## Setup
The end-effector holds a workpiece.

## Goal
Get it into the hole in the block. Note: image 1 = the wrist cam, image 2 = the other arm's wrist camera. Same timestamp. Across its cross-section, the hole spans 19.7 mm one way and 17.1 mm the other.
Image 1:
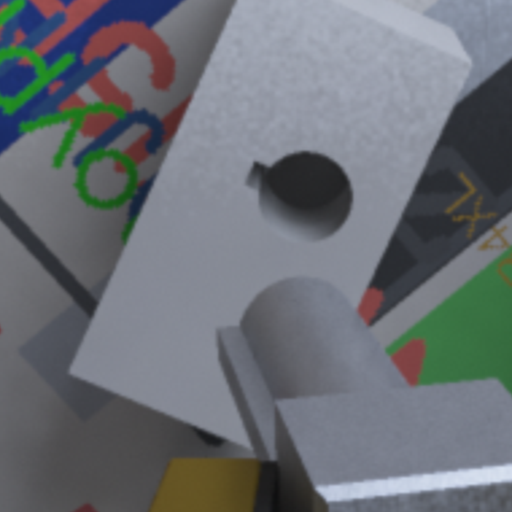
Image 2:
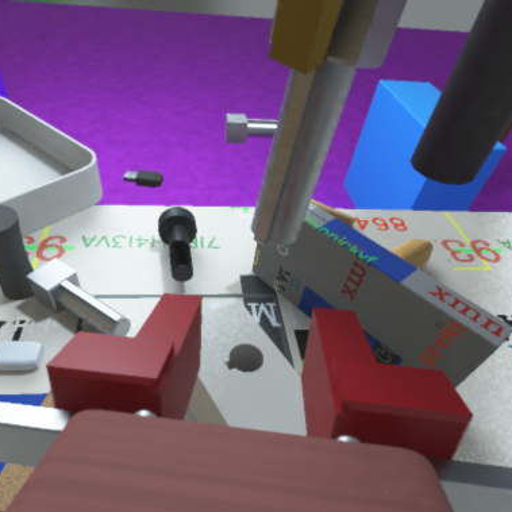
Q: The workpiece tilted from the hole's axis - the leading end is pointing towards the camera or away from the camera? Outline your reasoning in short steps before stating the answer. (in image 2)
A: If it were straight, the workpiece would be seen about 54° from end-on
It's seen about 65° from end-on
Its rear end leans 65 - 54 = 11° away from the camera, so its leading end points towards the camera
Answer: Towards
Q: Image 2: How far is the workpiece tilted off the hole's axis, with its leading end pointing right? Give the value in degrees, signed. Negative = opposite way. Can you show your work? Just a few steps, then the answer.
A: Leading end at (273, 234)
30 mm back along its center line: (301, 141)
If it were straight, that would be at (292, 146)
The difference has a component of 7.8 px right
At about 3.52 px/mm, that's 7.8 / 3.52 = 2.2 mm
Its rear end leans asin(2.2 / 30) = 4° that way, so its leading end points left
Answer: -4
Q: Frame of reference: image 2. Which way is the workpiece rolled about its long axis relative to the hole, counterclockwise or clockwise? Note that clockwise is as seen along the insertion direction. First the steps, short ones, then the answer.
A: Across its leading end, its midline runs from (255, 225) to (292, 242)
Matched to the hole, that would run from (261, 223) to (286, 245)
So it's rolled about 25° counterclockwise
Answer: Counterclockwise
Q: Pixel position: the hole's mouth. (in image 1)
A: (305, 197)
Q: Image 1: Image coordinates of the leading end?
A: (297, 334)
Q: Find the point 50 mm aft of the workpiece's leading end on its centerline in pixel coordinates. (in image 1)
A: (385, 491)
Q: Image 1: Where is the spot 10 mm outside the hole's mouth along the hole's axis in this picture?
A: (304, 211)
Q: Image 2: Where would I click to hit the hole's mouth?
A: (246, 357)
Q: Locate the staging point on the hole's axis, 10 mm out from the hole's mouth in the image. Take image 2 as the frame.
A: (249, 345)
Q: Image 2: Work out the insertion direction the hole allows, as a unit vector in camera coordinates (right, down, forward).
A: [-0.07, 0.64, 0.77]
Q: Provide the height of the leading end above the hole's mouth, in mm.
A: 74.0 mm
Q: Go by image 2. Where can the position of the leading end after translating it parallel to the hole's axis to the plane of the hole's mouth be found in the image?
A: (246, 357)
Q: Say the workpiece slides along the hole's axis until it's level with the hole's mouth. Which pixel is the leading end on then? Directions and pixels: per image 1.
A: (305, 197)
